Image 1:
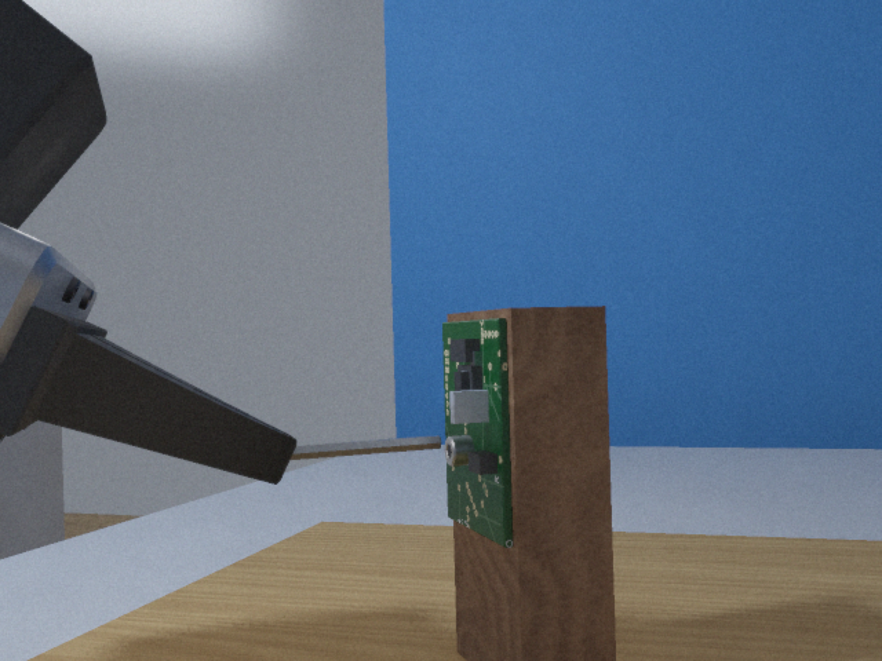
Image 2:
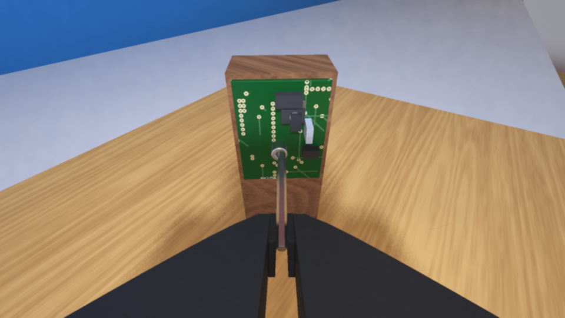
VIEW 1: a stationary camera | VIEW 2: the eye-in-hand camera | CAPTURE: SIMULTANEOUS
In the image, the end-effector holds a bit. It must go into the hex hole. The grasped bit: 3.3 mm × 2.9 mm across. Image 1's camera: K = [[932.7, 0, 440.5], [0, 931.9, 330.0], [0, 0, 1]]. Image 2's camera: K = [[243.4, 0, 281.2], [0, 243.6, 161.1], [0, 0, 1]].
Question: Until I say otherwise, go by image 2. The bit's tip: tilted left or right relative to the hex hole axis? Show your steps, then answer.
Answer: Tip at x=281, y=153
30 mm back along its center line: x=281, y=213
If it were straight, that would be at x=285, y=212
The difference has a component of 3.5 px left
At about 3.23 px/mm, that's 3.5 / 3.23 = 1.1 mm
Its rear end leans asin(1.1 / 30) = 2° that way, so its tip points right
Final answer: Right
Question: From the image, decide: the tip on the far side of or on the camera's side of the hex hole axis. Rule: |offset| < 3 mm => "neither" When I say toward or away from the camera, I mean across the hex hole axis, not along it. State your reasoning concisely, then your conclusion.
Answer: Image 2: tip at x=281, y=153, hex hole at x=279, y=154
Image 1: tip at x=439, y=441, hex hole at x=448, y=451
Let g be the gap along the axis, d the offset away from image 2's camera, and s the offset to the right in image 2
s ≈ 1.0 mm
In image 2 it looks -0.4 mm out along the axis: 0.61 g + 0.79 d - 0.01 s = -0.4
In image 1 it looks 1.9 mm out along the axis: 0.95 g + 0.03 d - 0.32 s = 1.9
Solving: g = 2.4 mm, d = -2.4 mm
Final answer: neither
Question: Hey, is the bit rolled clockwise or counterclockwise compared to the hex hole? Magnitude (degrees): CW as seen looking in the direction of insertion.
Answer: Unclear from this view: probably between 11 degrees clockwise and 19 degrees counterclockwise. I'd look again from closer, or from another side.
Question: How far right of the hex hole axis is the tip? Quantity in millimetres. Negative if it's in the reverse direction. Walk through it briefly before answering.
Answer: Tip at x=281, y=153, hex hole at x=279, y=154
Gap along the axis ≈ 2.4 mm
Pushed straight in, it lands at x=281, y=150
Its miss has a component of 2.3 px right
Scale that way ≈ 2.4 px/mm
Offset = 2.3 / 2.4 = 1.0 mm
Final answer: 1.0
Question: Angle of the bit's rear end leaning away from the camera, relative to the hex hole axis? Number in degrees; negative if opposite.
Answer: 1
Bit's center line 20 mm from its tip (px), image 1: x=352, y=448
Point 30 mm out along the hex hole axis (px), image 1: x=318, y=460
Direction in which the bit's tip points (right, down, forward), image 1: [0.96, -0.04, 0.28]
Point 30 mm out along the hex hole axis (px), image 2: x=282, y=211
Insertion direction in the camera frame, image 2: [-0.04, -0.63, 0.78]
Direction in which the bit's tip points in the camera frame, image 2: [0.00, -0.64, 0.77]
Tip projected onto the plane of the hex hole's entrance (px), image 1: x=449, y=441
